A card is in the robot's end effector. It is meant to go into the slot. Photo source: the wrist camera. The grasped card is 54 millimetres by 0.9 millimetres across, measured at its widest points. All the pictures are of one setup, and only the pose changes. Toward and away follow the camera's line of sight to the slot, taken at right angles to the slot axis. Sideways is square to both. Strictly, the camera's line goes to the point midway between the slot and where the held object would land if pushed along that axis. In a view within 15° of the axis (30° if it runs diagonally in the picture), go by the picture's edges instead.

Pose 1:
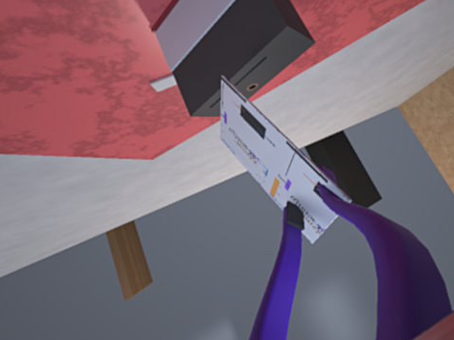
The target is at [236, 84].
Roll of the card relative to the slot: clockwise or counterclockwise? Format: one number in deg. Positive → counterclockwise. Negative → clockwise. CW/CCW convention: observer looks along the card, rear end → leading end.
30.7
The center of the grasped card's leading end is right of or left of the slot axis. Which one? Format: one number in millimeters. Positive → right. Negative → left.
-15.0
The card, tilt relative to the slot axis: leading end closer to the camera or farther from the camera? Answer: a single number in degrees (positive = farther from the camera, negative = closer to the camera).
11.2
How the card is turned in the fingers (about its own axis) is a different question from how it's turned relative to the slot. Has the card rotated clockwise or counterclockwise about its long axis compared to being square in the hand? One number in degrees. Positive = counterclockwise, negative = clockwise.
30.7
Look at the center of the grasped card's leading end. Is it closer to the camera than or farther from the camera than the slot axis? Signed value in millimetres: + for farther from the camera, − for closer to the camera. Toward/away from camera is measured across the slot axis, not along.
-6.9
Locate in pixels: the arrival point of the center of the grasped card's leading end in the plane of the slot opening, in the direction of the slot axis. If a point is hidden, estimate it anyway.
[211, 89]

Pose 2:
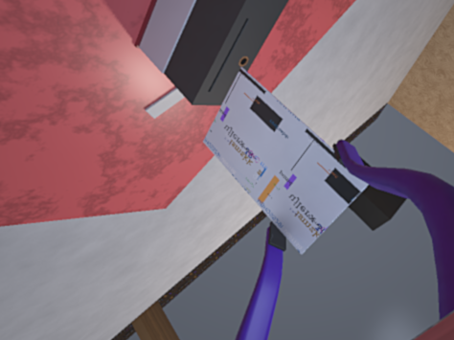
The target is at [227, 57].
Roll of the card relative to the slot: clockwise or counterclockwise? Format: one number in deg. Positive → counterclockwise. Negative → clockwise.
3.9
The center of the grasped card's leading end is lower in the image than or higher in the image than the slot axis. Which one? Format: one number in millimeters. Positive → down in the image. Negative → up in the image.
24.5
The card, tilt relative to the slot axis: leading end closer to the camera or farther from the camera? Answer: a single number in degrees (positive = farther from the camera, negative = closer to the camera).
-1.3
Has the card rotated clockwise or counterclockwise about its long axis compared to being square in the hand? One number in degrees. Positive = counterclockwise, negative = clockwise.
3.9
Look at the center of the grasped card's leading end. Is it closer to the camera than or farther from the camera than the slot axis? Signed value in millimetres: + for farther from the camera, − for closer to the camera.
-8.3
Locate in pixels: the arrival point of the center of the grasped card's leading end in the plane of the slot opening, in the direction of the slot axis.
[193, 78]

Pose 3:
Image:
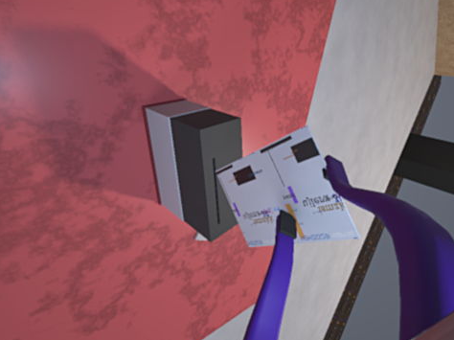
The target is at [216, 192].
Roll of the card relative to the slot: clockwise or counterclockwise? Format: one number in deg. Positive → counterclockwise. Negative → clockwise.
-0.7
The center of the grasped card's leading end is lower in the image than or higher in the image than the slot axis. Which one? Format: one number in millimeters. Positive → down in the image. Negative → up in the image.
3.4
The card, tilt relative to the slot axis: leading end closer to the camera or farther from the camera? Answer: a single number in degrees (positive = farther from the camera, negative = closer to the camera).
27.6
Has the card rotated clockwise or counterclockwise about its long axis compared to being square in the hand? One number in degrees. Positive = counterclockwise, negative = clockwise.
30.1
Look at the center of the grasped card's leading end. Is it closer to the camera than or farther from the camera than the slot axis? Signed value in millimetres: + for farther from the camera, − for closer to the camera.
-3.0
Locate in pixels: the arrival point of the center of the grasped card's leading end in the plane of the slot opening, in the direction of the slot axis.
[211, 195]

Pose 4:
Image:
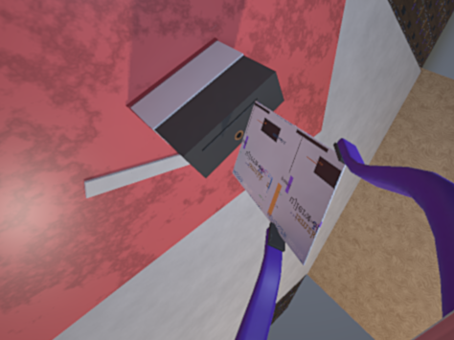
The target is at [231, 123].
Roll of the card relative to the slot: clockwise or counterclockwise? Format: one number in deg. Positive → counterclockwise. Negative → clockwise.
39.5
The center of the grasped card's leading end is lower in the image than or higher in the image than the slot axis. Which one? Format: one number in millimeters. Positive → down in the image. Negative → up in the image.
3.2
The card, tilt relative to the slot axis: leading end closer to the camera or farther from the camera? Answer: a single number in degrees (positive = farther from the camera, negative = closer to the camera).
20.2
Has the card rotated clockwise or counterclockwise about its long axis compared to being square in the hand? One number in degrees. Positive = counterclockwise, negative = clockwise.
5.6
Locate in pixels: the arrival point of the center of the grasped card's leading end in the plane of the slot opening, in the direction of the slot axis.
[229, 127]

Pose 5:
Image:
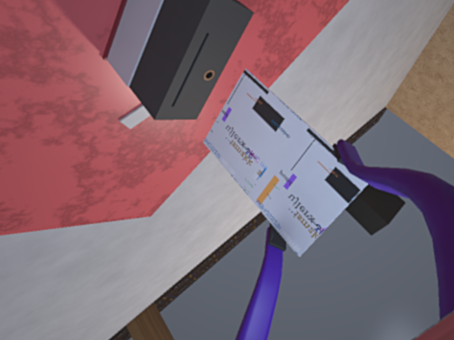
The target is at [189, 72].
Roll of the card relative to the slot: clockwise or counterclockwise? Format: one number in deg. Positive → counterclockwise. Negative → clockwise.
0.0
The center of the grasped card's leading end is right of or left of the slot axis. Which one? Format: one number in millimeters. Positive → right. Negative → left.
0.0
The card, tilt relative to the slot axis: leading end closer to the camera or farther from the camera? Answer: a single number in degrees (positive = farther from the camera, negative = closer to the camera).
0.0
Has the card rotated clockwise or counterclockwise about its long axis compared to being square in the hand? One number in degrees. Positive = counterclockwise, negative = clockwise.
0.0
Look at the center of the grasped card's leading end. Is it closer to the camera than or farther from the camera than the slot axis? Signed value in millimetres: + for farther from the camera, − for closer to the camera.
0.0
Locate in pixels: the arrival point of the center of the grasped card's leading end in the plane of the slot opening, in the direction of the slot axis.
[189, 72]

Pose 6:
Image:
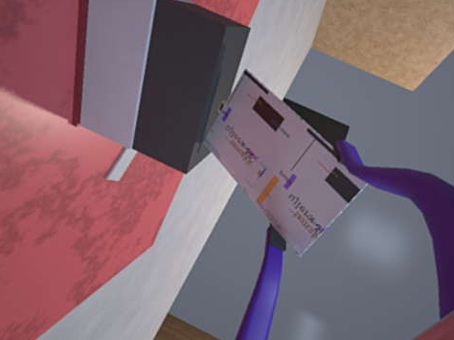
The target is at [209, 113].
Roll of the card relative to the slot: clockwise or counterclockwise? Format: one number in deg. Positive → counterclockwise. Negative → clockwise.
-4.5
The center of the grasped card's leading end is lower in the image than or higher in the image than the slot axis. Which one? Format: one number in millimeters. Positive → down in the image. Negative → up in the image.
-6.8
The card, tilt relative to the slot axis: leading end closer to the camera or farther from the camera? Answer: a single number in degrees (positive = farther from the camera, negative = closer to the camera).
18.3
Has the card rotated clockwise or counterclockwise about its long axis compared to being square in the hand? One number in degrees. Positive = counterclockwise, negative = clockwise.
0.0
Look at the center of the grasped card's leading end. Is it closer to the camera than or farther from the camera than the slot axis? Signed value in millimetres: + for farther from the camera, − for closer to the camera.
1.2
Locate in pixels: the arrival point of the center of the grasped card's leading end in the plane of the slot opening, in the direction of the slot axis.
[214, 103]

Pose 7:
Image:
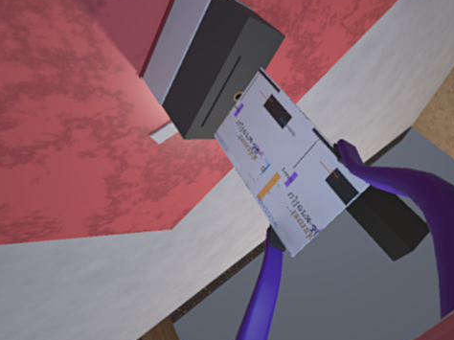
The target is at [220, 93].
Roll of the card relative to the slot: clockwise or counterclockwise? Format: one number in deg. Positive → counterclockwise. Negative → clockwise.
-2.4
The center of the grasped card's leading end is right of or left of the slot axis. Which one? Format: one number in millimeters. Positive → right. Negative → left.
3.6
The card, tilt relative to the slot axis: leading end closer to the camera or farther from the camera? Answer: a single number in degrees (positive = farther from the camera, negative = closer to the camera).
0.0
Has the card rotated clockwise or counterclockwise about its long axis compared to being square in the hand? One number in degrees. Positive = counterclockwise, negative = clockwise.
-2.5
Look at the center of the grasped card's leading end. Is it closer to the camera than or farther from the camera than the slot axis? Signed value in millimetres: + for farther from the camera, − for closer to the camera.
-2.2
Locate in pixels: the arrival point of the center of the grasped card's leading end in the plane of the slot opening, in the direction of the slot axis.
[223, 88]

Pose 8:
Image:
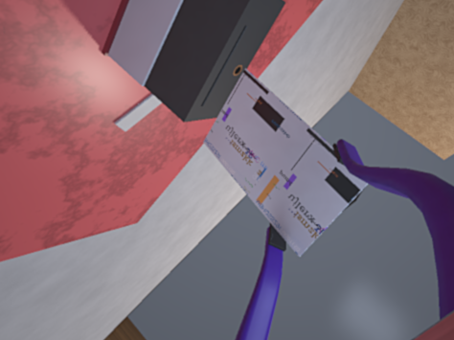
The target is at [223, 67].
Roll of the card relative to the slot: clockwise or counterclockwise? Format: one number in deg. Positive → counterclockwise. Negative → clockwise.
2.8
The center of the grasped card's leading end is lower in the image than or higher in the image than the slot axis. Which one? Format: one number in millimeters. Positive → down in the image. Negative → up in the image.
17.8
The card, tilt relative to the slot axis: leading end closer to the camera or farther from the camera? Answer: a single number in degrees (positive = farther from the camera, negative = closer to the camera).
8.8
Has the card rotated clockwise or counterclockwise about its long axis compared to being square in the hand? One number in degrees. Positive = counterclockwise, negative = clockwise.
0.0
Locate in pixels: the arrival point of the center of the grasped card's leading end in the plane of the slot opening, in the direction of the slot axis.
[206, 92]
